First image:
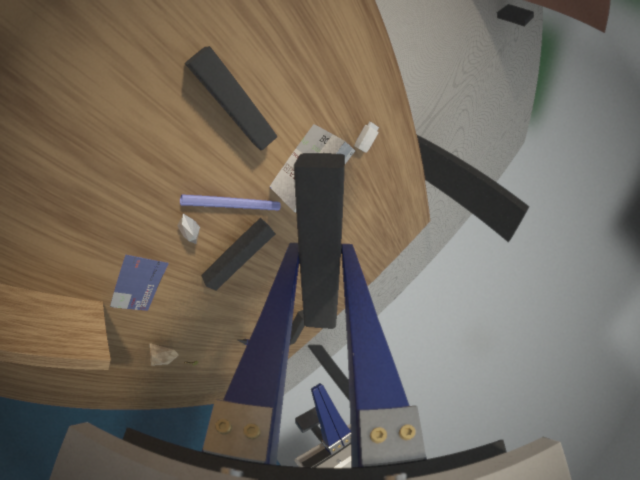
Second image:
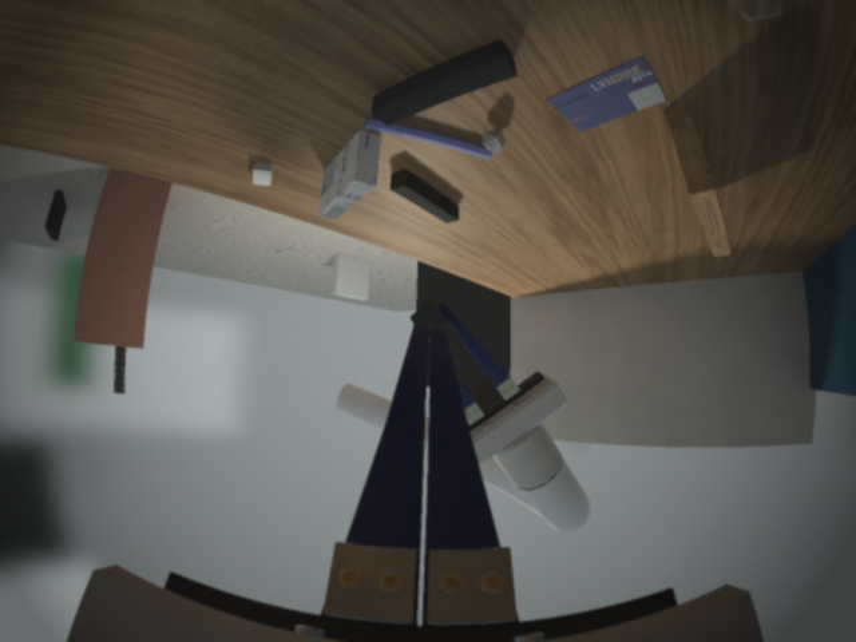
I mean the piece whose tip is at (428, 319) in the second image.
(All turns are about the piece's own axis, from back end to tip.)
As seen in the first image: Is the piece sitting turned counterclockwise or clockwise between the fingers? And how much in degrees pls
Clockwise, 4.5°
